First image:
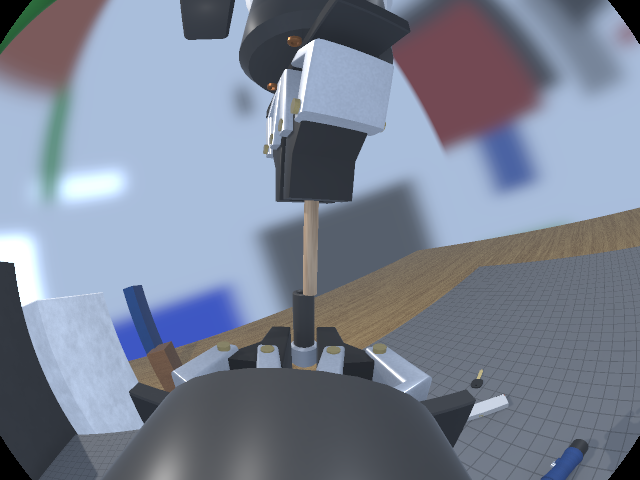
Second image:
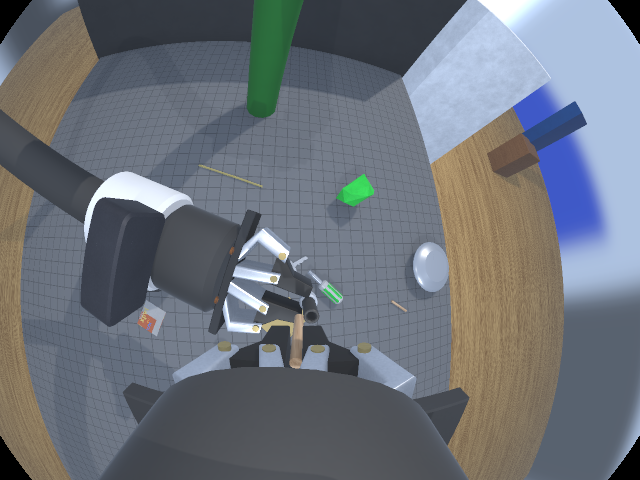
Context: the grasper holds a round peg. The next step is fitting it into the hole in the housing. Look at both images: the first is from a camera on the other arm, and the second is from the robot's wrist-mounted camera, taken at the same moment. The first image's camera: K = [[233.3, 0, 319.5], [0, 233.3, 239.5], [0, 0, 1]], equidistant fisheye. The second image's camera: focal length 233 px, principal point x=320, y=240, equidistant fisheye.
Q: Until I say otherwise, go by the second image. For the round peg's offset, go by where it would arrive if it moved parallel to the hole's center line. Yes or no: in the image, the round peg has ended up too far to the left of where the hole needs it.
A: Yes

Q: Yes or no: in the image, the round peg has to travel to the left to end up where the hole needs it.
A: No

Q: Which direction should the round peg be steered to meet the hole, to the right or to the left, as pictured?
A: It should be steered to the right.

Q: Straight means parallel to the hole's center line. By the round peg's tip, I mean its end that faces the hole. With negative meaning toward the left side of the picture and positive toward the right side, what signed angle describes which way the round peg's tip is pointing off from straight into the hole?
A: +3°

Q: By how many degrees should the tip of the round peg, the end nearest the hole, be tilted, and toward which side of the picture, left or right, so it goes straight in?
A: 3° to the left
